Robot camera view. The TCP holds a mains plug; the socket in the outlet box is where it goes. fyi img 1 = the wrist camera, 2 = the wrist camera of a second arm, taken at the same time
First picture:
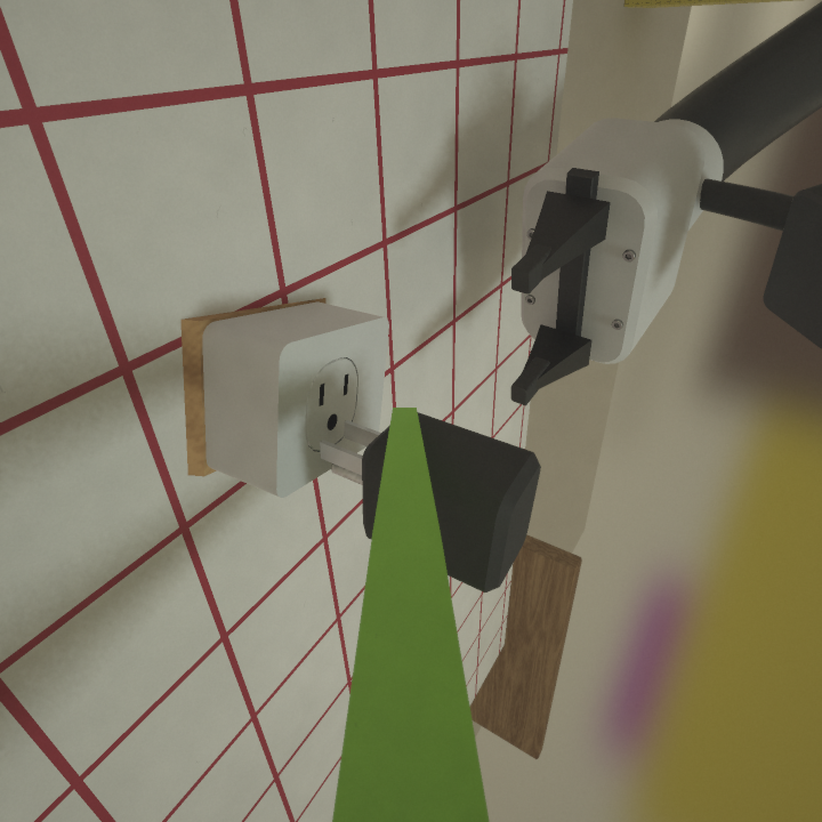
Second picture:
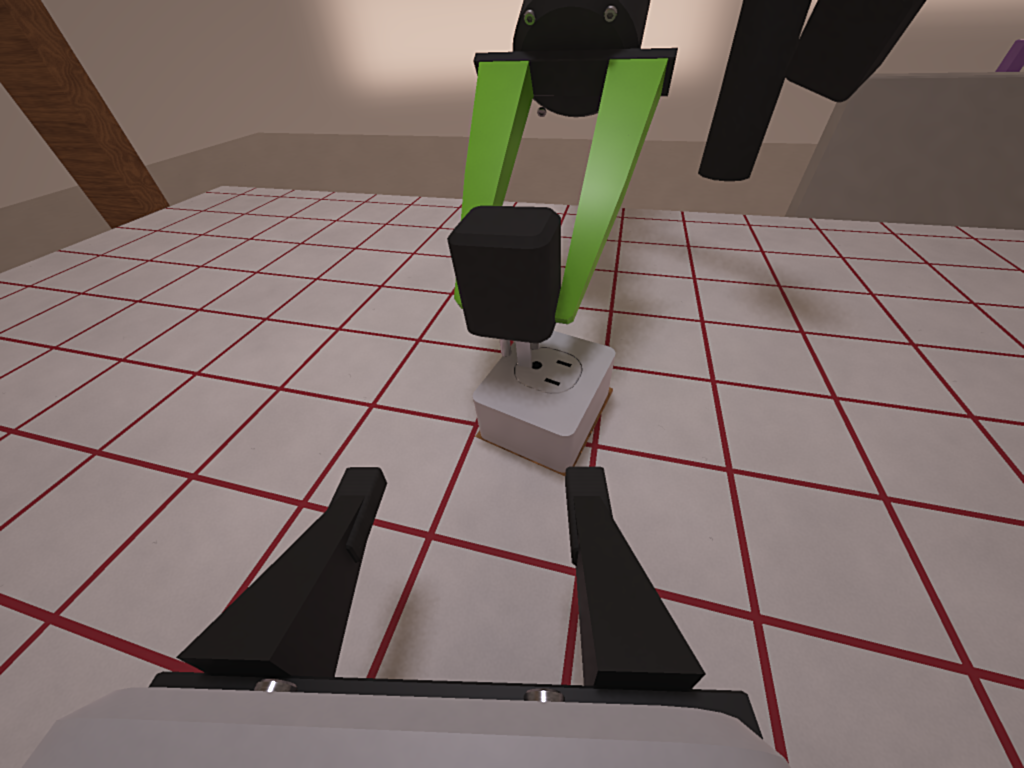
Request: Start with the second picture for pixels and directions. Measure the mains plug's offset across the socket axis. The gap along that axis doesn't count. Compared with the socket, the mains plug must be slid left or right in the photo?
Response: Right
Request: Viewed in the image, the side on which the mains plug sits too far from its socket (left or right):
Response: Left
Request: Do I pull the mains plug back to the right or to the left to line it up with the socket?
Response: right
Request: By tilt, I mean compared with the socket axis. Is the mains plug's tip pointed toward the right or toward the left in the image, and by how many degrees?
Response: Toward the right, 2°
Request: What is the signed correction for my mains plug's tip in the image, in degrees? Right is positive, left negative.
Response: -2°
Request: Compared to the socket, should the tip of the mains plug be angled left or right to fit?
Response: Left.
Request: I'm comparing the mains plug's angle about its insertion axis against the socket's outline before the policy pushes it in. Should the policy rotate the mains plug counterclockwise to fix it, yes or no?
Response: No.
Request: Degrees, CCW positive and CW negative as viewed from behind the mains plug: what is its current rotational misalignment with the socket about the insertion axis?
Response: 12°
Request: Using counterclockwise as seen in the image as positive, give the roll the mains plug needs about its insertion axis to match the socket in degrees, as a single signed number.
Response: -12
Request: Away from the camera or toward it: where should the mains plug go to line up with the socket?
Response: Toward it
